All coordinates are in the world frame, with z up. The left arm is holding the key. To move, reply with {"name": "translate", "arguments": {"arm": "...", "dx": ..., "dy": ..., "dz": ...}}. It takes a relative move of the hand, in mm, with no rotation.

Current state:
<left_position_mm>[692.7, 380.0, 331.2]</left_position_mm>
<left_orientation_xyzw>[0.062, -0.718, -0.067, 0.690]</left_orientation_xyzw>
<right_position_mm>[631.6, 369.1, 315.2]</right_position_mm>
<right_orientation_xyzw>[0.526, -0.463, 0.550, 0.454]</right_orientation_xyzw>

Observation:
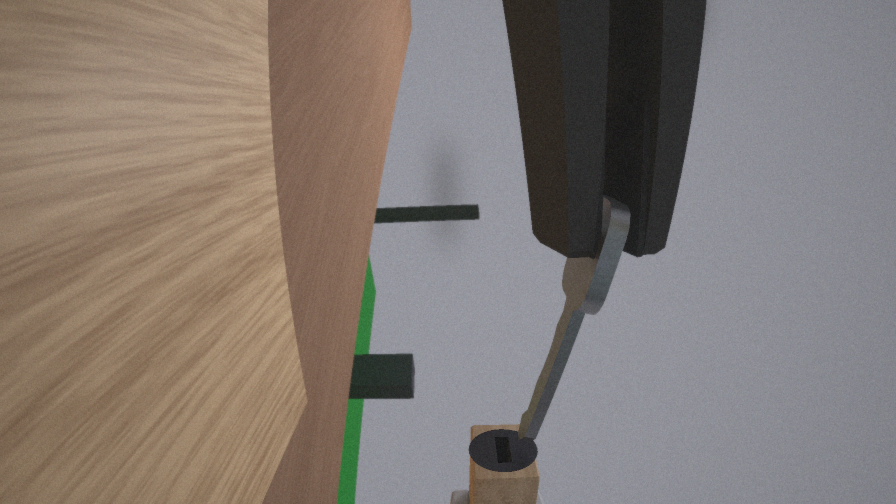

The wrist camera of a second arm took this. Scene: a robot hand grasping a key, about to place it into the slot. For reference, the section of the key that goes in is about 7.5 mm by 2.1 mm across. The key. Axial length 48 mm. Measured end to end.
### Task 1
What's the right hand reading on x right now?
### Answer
631.6 mm
